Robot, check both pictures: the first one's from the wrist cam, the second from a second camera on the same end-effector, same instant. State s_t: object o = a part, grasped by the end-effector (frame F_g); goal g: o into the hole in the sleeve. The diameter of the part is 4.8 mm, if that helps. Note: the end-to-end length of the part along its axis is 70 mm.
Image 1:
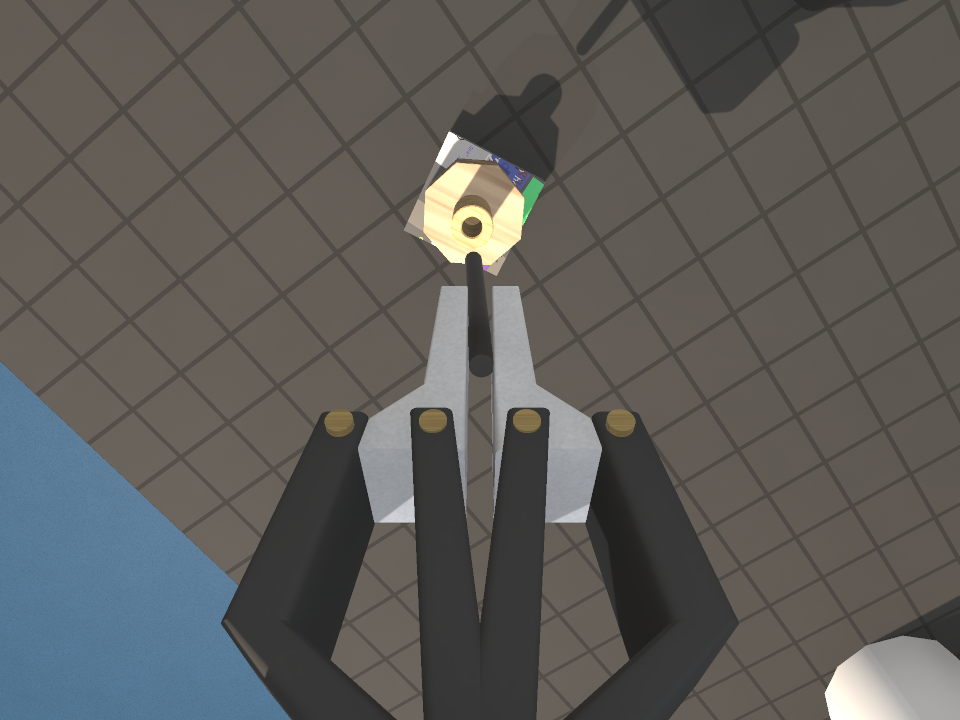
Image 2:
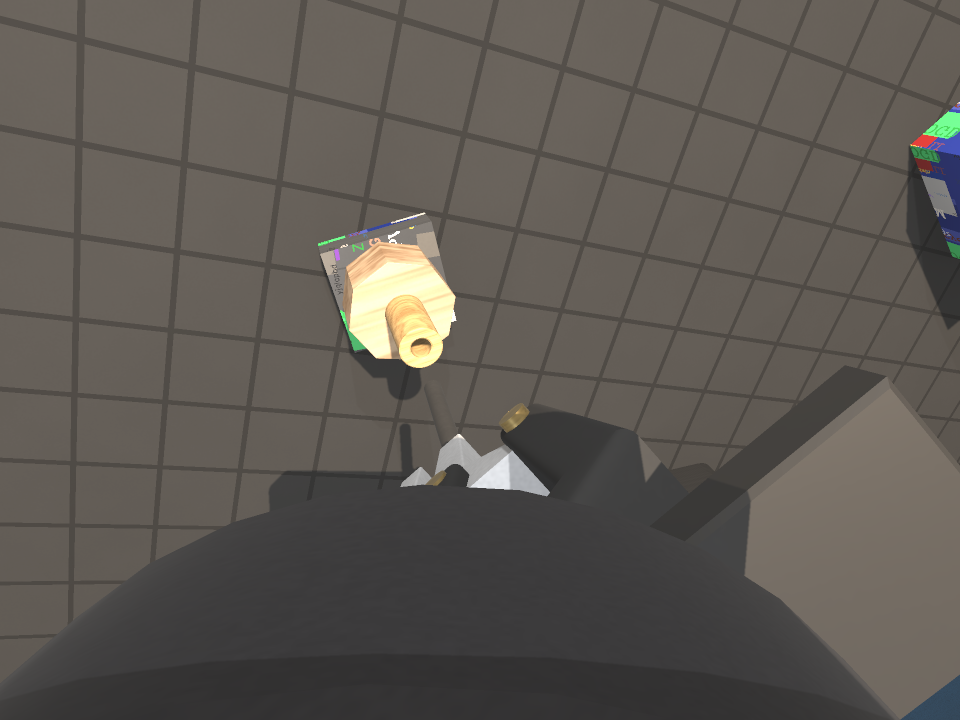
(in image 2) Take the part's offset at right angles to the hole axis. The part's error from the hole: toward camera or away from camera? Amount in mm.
Toward camera, 3.9 mm.
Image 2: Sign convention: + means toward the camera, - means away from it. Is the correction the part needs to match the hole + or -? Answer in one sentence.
The correction is -.
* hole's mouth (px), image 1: [472, 227]
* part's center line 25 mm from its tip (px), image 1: [475, 288]
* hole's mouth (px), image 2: [421, 348]
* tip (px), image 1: [473, 259]
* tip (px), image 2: [432, 388]
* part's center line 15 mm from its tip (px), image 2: [441, 414]
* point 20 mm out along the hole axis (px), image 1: [472, 238]
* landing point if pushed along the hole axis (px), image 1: [473, 240]
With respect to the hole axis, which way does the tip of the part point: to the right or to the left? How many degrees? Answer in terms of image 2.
3° right
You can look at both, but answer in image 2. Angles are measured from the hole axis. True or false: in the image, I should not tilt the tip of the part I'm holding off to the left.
False
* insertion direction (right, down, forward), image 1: [-0.01, -0.35, 0.94]
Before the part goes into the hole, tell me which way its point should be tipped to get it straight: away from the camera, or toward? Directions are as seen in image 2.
Toward
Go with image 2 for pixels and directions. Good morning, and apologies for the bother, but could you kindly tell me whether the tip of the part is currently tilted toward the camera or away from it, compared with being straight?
Away
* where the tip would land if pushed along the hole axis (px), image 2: [411, 341]
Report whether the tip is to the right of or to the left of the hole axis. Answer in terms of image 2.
left
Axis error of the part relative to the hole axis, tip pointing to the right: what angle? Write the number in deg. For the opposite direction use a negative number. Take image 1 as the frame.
-1
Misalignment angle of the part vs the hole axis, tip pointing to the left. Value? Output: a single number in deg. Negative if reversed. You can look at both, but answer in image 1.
+1
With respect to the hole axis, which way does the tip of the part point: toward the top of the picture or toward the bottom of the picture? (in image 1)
up
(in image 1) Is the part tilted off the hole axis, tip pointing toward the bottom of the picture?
no
